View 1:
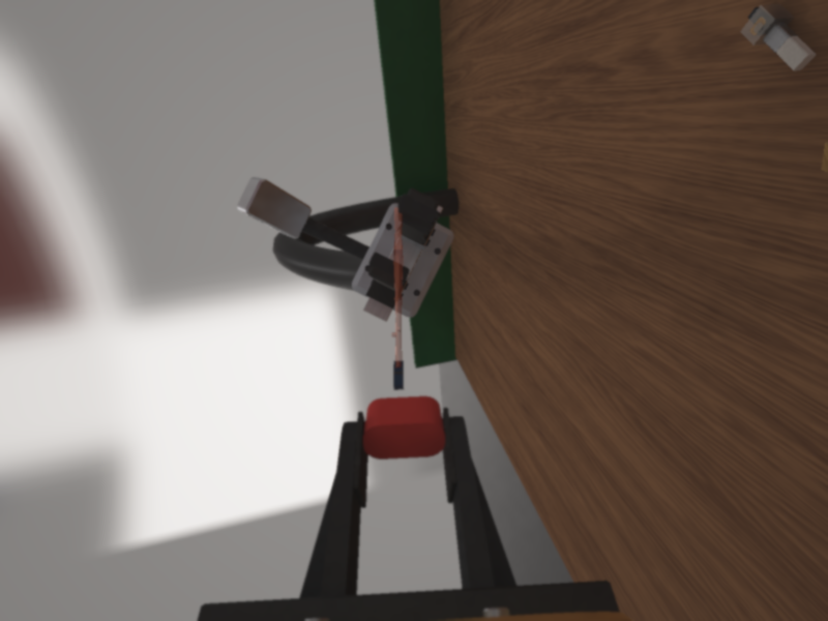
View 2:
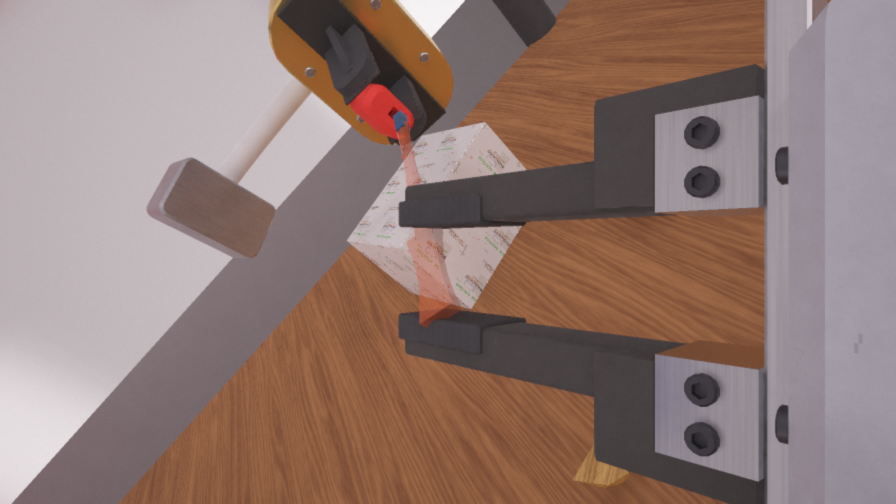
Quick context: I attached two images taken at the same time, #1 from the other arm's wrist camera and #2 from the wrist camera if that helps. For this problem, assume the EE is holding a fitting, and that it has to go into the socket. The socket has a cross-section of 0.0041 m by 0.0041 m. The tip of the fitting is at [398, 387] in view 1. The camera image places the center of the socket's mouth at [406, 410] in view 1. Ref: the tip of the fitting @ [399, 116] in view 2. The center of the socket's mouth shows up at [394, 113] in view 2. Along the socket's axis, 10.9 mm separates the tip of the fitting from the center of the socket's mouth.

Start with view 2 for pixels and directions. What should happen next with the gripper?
Tilt the fitting's back end 29° up in the image and 15° away from the camera, pivoting on its tip. Move the fitting 3.3 mm away from the camera. Then guide it straight in.
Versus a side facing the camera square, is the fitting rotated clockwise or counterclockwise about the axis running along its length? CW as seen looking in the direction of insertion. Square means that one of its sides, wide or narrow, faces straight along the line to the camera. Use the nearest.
counterclockwise
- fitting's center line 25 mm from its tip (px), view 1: [398, 330]
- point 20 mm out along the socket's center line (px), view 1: [405, 378]
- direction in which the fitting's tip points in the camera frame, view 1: [0.03, 0.81, -0.59]
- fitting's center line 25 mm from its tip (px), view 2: [407, 154]
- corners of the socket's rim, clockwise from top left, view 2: [393, 106], [400, 112], [394, 120], [387, 114]
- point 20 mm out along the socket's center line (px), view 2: [419, 119]
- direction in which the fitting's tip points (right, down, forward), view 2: [-0.16, -0.71, 0.69]
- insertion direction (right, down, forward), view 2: [-0.53, -0.31, 0.79]
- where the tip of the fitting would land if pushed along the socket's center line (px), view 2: [387, 112]
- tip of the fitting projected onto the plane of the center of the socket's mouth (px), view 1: [398, 406]
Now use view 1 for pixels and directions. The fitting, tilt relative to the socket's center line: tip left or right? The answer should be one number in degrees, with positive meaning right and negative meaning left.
0
